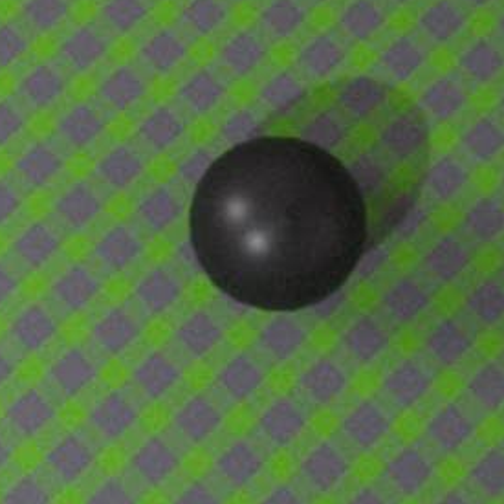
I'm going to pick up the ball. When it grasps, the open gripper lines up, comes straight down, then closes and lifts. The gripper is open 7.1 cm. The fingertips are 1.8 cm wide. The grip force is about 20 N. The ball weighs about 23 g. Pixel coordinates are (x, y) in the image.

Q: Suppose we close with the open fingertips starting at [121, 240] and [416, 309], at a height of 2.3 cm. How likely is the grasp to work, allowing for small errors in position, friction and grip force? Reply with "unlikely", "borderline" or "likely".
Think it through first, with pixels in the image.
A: Way in: clear.
The fingers overlap it by 1.9 cm from their tips.
Width at the pads: 4.0 cm
Once gripped, the pads press on it about 15° from head-on.
Weight: about 23 g
Center of mass: [276, 223], 1.2 cm horizontally from the middle of where it's gripped
The pads can hold that.
Answer: likely
